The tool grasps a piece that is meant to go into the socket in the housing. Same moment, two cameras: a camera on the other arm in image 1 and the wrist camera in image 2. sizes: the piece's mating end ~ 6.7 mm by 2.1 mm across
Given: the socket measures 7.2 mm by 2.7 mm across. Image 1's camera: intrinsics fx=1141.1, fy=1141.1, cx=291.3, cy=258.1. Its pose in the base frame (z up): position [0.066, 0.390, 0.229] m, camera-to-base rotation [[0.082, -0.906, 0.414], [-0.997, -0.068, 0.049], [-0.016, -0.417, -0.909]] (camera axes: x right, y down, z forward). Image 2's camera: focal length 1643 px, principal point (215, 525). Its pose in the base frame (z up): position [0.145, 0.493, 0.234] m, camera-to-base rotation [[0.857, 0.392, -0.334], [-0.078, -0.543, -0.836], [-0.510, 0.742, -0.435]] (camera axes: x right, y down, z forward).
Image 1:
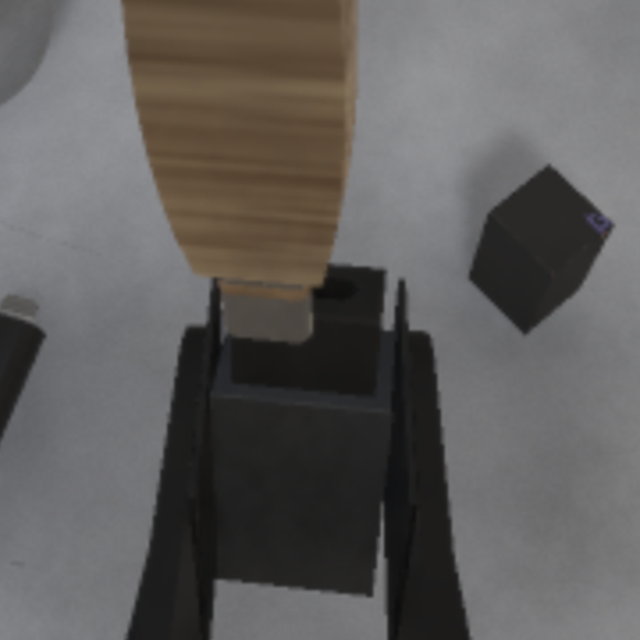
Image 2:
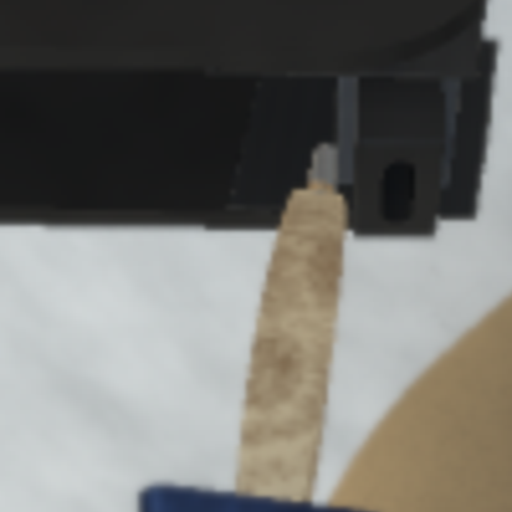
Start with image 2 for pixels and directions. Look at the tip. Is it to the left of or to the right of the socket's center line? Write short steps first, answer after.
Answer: Tip at (324, 174), socket at (397, 193)
Gap along the axis ≈ 0.4 mm
Pushed straight in, it lands at (324, 170)
Its miss has a component of 73.2 px left
Scale that way ≈ 12.17 px/mm
Offset = 73.2 / 12.17 = 6.0 mm
Answer: left
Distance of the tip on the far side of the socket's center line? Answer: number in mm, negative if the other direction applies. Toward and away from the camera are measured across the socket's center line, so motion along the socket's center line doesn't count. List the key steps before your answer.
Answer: Image 2: tip at (324, 174), socket at (397, 193)
Image 1: tip at (268, 330), socket at (310, 286)
Let g be the gap along the axis, d the offset away from image 2's camera, and s the offset to the right in image 2
s ≈ -6.0 mm
In image 2 it looks -1.8 mm out along the axis: 0.72 g + 0.7 d + 0.02 s = -1.8
In image 1 it looks -3.0 mm across the axis (right is positive): 1.0 d + 0.04 s = -3.0
Solving: g = 0.3 mm, d = -2.8 mm
Answer: -2.8
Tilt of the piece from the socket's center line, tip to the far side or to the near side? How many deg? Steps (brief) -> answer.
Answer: If it were straight, the piece would be seen about 45° from end-on
It's seen about 42° from end-on
Its rear end leans 45 - 42 = 3° to the near side, so its tip points to the far side
Answer: 3° to the far side
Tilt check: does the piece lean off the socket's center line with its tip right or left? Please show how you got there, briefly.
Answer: Tip at (324, 174)
30 mm back along its center line: (278, 459)
If it were straight, that would be at (320, 475)
The difference has a component of 41.0 px left
At about 13.97 px/mm, that's 41.0 / 13.97 = 2.9 mm
Its rear end leans asin(2.9 / 30) = 6° that way, so its tip points right
Answer: right
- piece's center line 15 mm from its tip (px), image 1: (255, 171)
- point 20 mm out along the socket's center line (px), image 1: (320, 57)
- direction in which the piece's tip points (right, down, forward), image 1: [0.04, 0.73, 0.68]
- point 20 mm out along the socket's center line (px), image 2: (401, 384)
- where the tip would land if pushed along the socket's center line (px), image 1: (268, 334)
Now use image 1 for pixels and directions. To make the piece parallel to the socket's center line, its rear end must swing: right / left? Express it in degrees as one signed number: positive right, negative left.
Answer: 4
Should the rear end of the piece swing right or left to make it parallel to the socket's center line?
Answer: right
